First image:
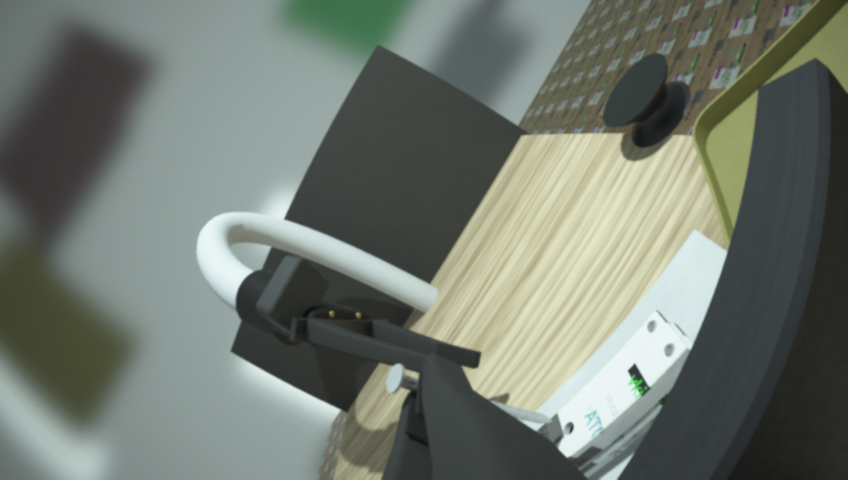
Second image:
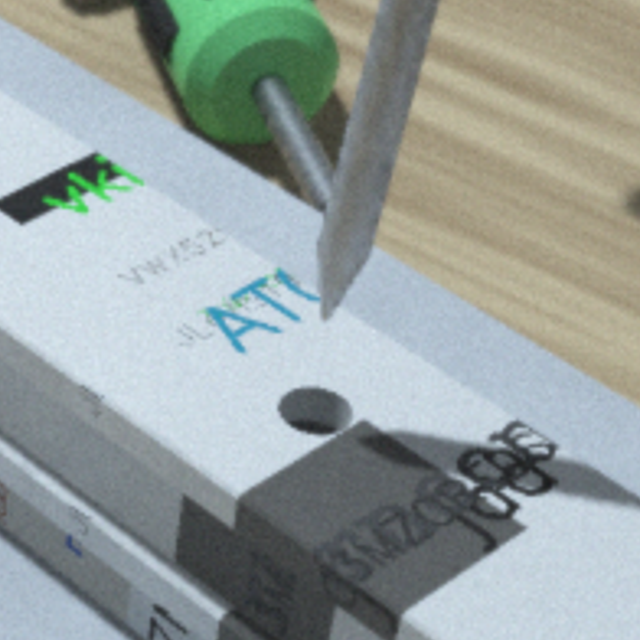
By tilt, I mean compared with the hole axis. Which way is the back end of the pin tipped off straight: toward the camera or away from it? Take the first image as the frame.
The back end is tipped toward the camera.
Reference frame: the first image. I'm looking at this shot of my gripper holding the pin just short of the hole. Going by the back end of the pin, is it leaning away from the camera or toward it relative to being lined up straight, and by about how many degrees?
Toward the camera, 11°
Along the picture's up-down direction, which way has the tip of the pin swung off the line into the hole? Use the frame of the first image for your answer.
Upward
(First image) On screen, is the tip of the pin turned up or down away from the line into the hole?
up
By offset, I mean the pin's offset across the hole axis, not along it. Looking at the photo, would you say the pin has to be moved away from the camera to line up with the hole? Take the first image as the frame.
No
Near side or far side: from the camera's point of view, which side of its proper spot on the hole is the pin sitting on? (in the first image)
Far side
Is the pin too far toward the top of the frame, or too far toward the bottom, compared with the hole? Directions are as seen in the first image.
Too far toward the top
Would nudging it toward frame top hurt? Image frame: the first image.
Yes
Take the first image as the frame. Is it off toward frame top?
Yes
